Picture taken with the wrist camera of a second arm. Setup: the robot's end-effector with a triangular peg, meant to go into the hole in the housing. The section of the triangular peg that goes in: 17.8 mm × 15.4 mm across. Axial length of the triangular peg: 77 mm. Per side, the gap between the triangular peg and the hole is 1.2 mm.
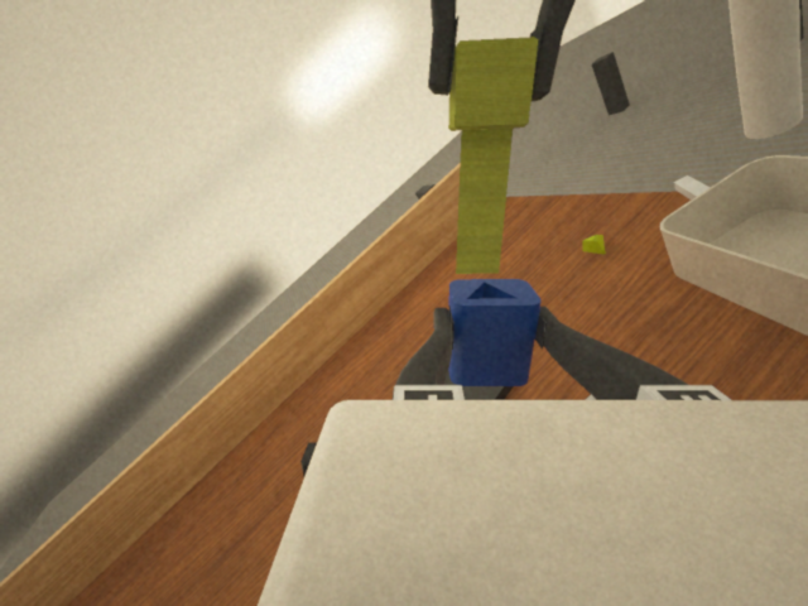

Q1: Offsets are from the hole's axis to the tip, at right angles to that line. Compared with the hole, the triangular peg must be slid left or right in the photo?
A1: Right
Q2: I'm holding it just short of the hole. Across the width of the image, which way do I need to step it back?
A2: To the right.
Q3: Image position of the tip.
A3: (475, 269)
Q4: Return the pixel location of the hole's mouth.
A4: (489, 292)
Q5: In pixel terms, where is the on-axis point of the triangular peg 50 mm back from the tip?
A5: (483, 140)
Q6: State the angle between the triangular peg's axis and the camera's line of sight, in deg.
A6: 70 degrees
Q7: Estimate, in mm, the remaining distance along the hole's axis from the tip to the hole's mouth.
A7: 10.7 mm
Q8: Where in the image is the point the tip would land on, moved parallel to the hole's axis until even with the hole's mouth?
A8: (473, 291)
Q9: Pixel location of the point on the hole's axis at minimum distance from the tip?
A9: (491, 269)
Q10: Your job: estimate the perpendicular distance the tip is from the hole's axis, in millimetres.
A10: 6.6 mm
